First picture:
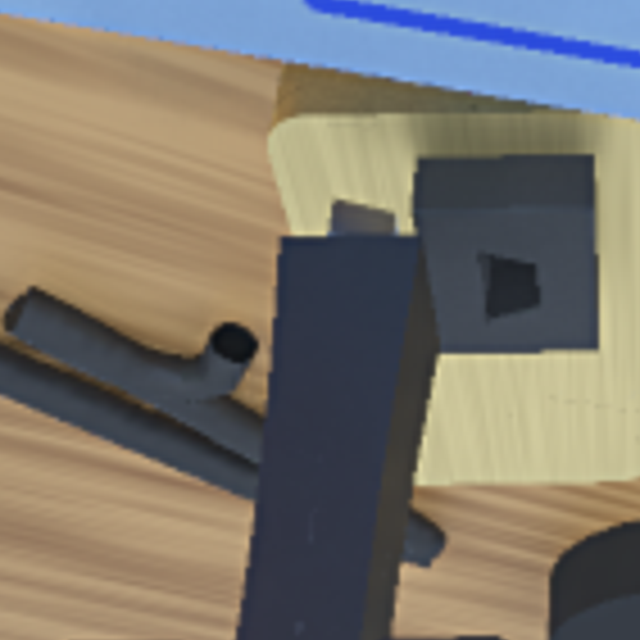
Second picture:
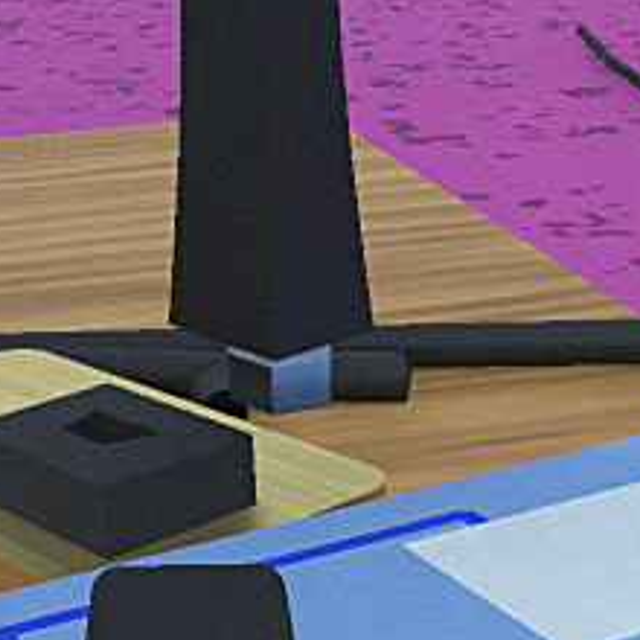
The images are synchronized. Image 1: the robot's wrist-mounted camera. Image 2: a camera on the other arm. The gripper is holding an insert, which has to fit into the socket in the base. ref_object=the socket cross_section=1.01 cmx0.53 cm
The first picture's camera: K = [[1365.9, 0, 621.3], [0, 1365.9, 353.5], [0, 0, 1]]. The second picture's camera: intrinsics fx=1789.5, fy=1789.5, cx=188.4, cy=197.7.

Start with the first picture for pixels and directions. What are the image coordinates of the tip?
[371, 235]
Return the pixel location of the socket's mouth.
[510, 288]
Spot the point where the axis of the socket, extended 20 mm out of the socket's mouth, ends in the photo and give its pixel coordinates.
[503, 467]
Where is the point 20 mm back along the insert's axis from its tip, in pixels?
[347, 418]
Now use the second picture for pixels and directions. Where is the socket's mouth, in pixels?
[106, 427]
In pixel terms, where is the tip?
[272, 400]
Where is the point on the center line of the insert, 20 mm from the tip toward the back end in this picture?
[265, 183]
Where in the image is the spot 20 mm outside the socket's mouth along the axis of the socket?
[89, 211]
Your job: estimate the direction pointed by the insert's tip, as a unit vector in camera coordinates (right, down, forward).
[0.04, 0.97, 0.24]
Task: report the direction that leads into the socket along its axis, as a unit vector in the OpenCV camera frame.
[0.06, 0.97, 0.22]
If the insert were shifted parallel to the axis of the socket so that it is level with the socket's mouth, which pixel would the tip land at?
[273, 418]
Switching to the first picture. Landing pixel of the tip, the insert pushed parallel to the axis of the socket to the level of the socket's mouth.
[373, 220]
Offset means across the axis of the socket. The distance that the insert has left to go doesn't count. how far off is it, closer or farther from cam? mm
closer, 8 mm
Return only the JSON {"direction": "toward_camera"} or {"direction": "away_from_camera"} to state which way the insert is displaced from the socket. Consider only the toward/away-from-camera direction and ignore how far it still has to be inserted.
{"direction": "toward_camera"}
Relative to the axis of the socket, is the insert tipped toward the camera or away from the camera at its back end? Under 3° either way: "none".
none
